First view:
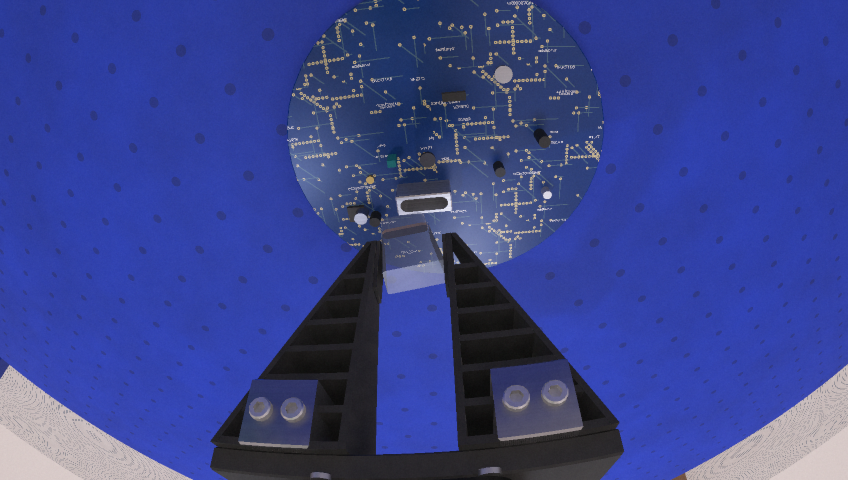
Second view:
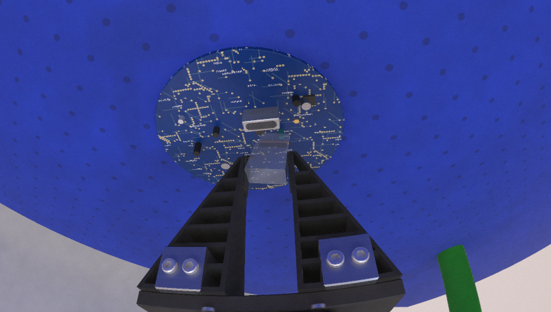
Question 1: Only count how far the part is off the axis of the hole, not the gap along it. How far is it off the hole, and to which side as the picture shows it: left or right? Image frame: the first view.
7.9 mm to the left
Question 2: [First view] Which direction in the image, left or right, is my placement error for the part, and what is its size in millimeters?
Left, 7.9 mm
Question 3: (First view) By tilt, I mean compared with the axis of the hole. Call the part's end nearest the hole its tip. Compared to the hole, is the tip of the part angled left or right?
Left.
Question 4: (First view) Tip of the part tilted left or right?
Left
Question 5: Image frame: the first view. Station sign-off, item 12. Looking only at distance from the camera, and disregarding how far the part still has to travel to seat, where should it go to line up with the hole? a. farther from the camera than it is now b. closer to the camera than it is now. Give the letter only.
b
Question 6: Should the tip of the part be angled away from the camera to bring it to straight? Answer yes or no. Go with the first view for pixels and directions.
yes
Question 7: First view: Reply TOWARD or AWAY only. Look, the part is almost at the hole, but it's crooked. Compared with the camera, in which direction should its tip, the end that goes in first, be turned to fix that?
AWAY
